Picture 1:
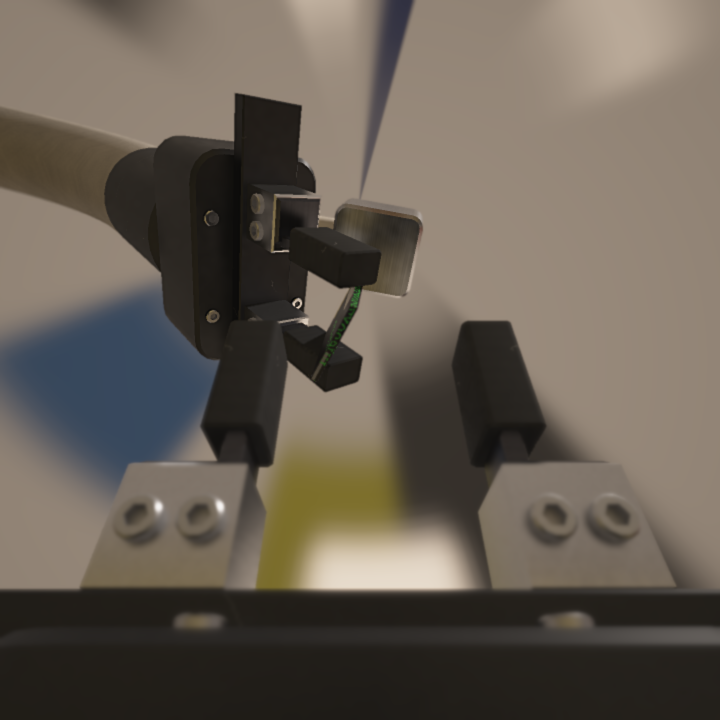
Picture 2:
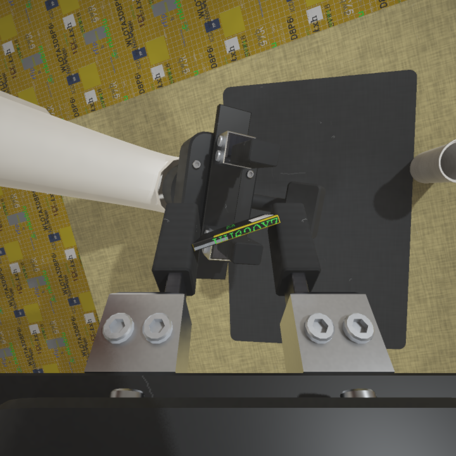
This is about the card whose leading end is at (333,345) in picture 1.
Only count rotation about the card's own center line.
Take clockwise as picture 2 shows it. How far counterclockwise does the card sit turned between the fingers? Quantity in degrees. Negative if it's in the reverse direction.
19
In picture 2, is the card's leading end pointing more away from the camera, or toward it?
Away
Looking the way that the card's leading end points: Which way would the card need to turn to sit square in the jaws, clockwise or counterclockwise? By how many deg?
Clockwise, 19 deg
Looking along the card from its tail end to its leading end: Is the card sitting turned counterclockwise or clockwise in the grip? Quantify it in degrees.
Counterclockwise, 19 deg
